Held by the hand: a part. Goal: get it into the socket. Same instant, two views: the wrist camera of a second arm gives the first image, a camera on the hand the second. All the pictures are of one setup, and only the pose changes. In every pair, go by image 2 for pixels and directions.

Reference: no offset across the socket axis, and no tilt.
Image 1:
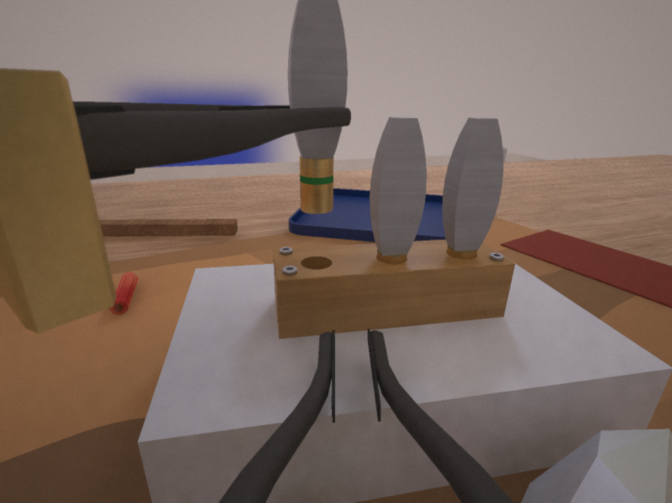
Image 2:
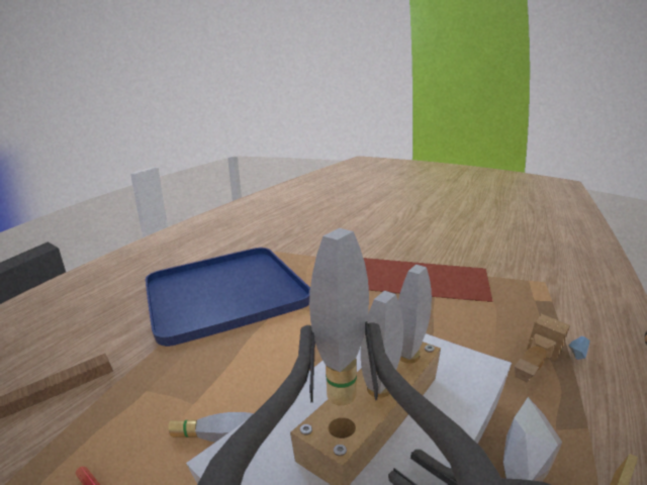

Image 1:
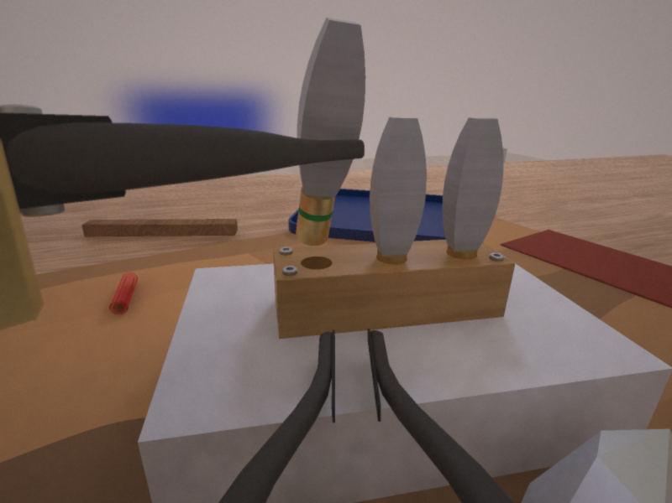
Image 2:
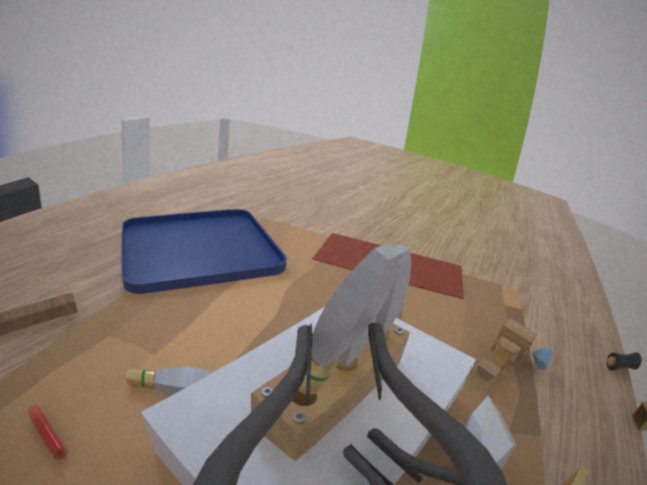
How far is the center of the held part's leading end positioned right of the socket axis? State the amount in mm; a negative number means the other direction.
1
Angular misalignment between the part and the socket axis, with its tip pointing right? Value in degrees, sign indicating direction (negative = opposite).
-14.9
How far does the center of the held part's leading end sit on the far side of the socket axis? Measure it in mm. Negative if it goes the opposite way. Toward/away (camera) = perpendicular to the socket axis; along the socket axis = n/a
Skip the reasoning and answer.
-3
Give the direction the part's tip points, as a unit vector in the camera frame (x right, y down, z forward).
[-0.38, 0.79, 0.49]
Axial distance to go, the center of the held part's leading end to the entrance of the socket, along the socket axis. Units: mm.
12 mm
